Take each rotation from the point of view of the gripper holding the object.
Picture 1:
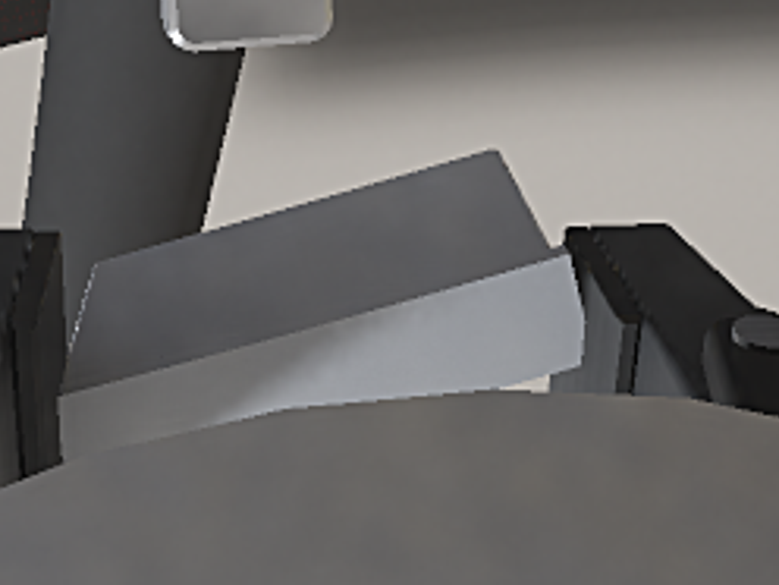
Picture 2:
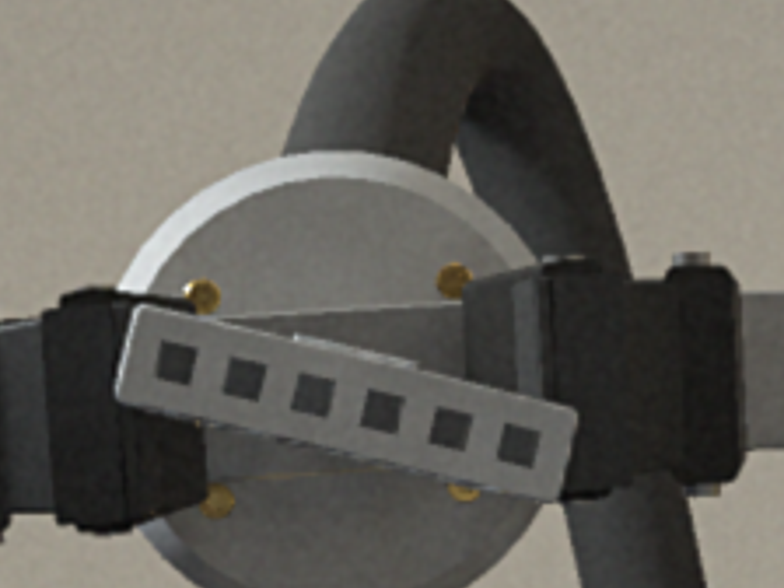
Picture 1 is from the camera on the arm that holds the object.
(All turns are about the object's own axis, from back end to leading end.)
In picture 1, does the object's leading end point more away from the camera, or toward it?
away

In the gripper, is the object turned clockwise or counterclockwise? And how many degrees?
17° counterclockwise
